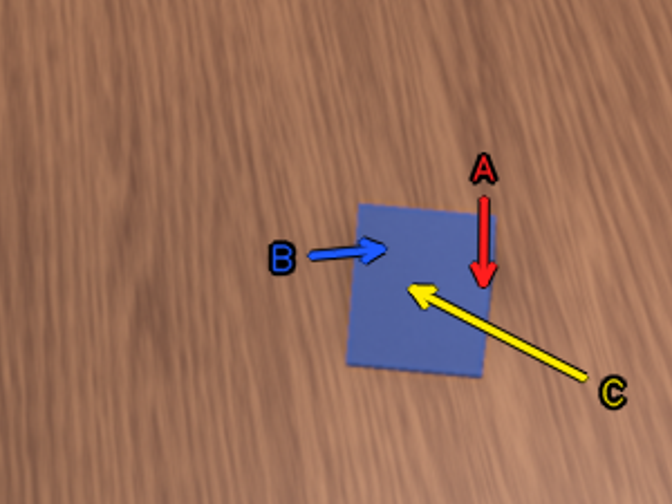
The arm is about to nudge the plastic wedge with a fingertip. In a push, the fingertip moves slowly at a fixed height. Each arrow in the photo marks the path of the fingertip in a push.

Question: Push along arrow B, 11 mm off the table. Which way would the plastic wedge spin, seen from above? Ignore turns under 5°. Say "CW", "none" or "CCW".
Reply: CW
